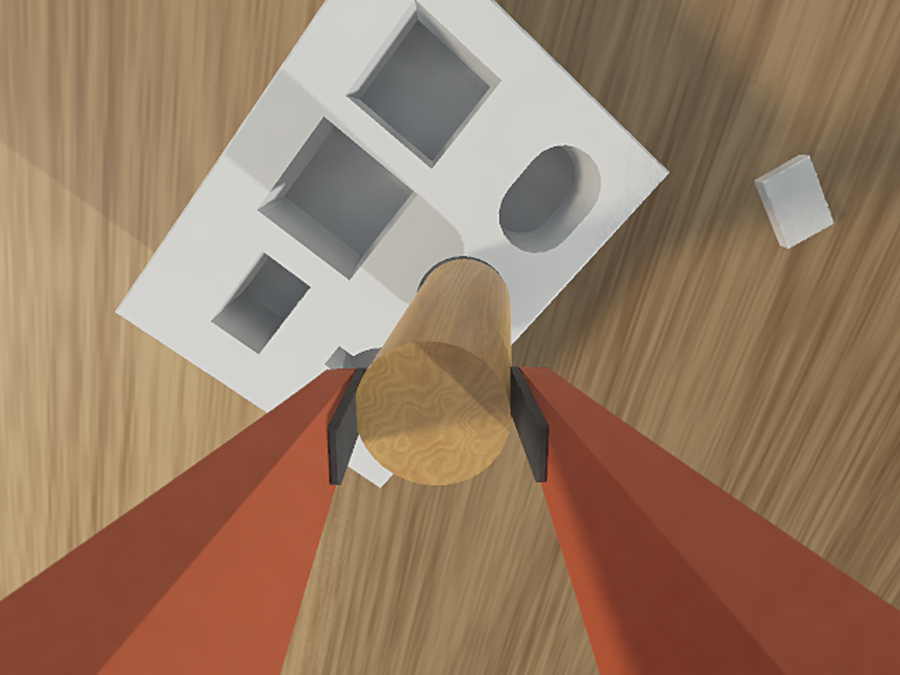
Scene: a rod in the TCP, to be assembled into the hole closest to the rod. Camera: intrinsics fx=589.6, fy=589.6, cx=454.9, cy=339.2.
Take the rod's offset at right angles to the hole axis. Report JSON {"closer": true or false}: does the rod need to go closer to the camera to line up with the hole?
{"closer": false}
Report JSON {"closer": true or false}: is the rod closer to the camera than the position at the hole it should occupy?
{"closer": true}
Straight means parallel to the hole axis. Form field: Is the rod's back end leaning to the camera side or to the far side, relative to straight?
The back end leans 4° to the camera side.
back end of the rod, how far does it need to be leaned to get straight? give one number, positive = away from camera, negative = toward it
+4°
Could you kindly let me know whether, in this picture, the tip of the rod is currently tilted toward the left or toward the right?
The tip is tilted toward the right.
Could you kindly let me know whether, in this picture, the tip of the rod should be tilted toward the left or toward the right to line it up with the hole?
The tip should be tilted toward the left.
